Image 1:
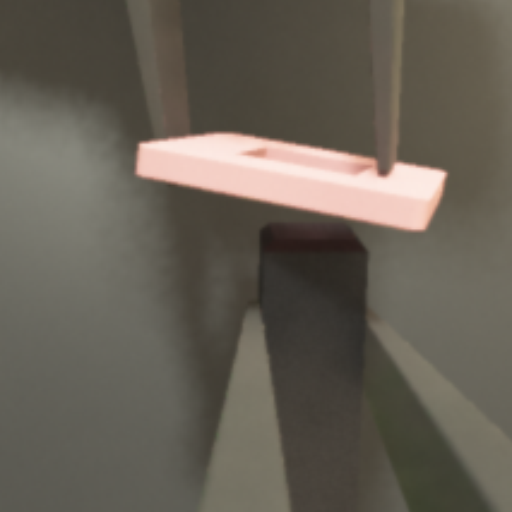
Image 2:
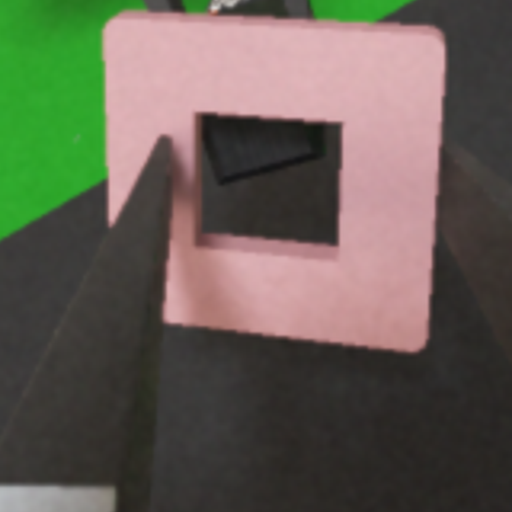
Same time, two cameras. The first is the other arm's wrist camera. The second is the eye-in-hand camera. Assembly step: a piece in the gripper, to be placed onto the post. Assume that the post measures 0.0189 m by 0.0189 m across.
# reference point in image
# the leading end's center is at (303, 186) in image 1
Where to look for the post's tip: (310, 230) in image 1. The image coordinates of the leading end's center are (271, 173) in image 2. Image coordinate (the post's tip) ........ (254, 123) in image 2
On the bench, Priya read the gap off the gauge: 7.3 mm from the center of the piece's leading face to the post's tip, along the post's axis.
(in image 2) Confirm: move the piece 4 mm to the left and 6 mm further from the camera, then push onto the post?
Not yet. That move goes the wrong way. Swing the piece's tail end 8° to the right and 3° nearer to the camera, pivoting on its leading end. Turn it 18° anticlockwise, as seen from its tail end. Shift the piece 4 mm to the left and 6 mm nearer to the camera. Then guide it straight on.
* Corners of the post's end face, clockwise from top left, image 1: (269, 222), (344, 222), (356, 239), (273, 239)
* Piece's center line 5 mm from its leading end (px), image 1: (307, 161)
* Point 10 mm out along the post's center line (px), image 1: (312, 178)
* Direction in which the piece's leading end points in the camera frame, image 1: [-0.15, 0.96, 0.25]
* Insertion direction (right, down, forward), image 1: [0.00, 0.97, 0.25]
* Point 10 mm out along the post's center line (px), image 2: (251, 141)
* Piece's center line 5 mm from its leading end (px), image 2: (266, 186)
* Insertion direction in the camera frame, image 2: [0.10, -0.24, 0.97]
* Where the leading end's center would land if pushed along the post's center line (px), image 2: (272, 158)
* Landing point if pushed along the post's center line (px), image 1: (302, 223)
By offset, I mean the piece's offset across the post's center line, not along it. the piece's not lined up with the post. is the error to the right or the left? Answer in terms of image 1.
to the left
